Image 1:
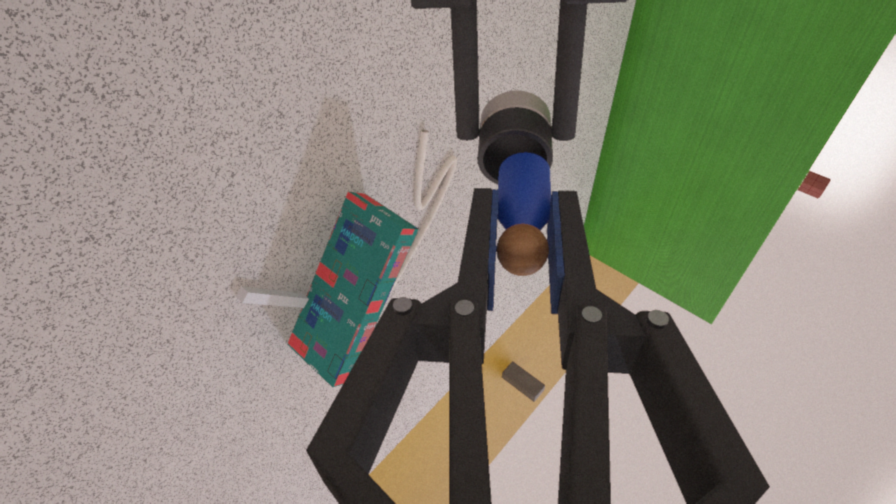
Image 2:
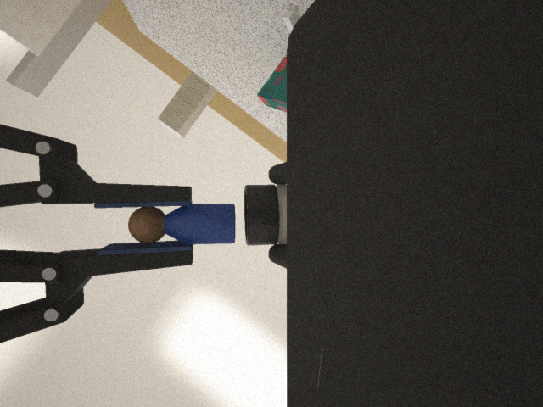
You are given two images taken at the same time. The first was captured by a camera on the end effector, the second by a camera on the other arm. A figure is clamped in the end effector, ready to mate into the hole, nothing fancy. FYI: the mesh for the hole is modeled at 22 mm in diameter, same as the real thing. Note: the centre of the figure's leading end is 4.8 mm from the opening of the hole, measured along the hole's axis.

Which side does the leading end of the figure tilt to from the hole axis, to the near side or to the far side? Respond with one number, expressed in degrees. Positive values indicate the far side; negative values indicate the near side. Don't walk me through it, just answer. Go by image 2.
1.1

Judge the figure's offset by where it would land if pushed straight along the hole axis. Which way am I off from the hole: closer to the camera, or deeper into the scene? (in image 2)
Deeper into the scene.

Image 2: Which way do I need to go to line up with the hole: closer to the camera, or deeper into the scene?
Closer to the camera.

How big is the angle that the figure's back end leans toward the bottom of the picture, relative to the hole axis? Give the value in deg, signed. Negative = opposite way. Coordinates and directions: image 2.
-1.1

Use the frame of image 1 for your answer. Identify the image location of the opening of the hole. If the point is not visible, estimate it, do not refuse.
[514, 160]

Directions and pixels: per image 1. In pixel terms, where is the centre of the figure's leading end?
[524, 172]

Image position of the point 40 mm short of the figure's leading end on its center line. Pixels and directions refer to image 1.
[522, 261]

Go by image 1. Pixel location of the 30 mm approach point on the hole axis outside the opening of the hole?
[513, 223]

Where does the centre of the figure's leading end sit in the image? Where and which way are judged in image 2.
[234, 223]

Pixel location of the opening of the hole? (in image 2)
[245, 215]

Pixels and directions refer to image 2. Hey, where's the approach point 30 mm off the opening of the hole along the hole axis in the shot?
[173, 217]

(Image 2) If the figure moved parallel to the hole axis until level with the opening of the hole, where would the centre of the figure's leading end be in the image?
[245, 222]

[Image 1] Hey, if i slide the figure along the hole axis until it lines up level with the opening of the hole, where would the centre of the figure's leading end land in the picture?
[524, 162]
